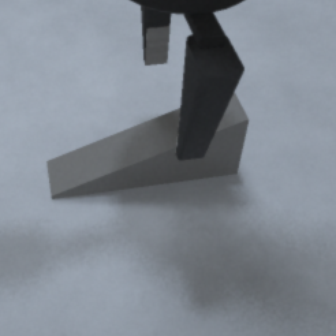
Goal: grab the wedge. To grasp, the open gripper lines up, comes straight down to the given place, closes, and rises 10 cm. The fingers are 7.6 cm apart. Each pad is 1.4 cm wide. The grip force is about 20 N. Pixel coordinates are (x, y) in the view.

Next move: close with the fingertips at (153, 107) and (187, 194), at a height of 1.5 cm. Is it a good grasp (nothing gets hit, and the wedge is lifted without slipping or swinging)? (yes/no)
yes
